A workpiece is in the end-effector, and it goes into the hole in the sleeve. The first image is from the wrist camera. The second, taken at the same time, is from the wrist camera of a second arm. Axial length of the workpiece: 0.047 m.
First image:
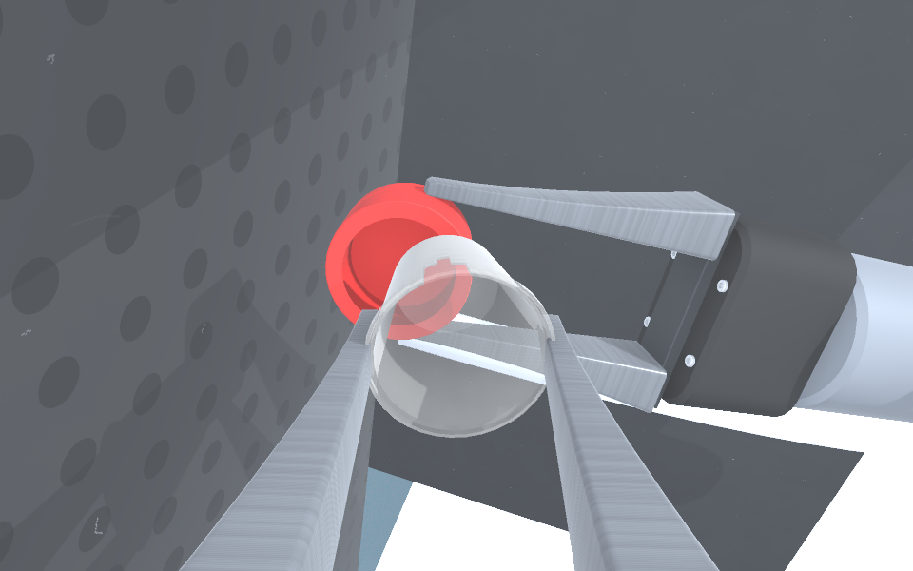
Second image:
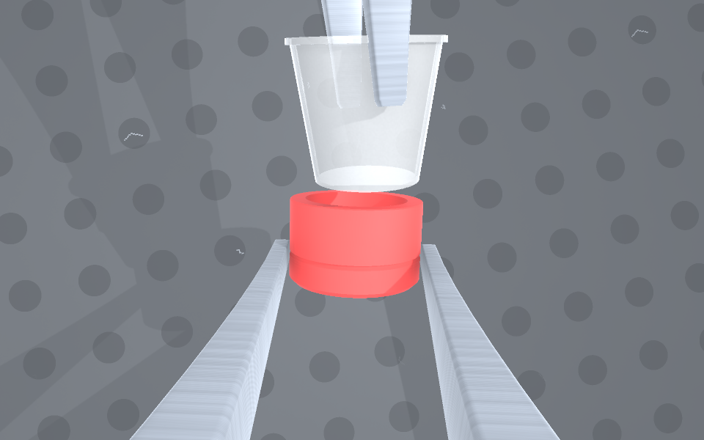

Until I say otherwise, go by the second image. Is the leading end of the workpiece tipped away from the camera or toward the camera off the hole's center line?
Away
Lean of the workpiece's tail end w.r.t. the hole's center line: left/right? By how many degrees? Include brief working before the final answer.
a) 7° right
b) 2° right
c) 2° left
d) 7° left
Leading end at (366, 178)
30 mm back along its center line: (366, 90)
If it were straight, that would be at (370, 90)
The difference has a component of 4.0 px left
At about 2.99 px/mm, that's 4.0 / 2.99 = 1.3 mm
Its tail end leans asin(1.3 / 30) = 2° that way, so its leading end points right
Answer: c
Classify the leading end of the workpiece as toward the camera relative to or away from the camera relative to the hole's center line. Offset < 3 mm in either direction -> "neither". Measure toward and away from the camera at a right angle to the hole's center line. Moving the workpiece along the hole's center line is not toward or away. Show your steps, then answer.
The second image: leading end at (366, 178), hole at (356, 198)
The first image: leading end at (446, 286), hole at (398, 273)
Let g be the gap along the axis, d the offset away from the second image's camera, and s the offset to the right in the second image
s ≈ 3.5 mm
In the second image it looks 7.0 mm out along the axis: 0.99 g + 0.14 d = 7.0
In the first image it looks 16.3 mm across the axis (right is positive): -1.0 d - 0.04 s = 16.3
Solving: g = 9.4 mm, d = -16.4 mm
Answer: Toward
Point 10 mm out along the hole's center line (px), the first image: (395, 283)
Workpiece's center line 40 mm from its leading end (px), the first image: (458, 346)
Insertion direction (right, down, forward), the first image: [0.02, -0.34, 0.94]
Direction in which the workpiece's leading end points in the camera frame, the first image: [-0.10, -0.42, 0.90]
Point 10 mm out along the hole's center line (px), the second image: (357, 172)
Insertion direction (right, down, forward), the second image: [-0.03, 0.98, 0.18]
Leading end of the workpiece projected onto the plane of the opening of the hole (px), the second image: (366, 205)
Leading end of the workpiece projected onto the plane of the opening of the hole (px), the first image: (447, 276)
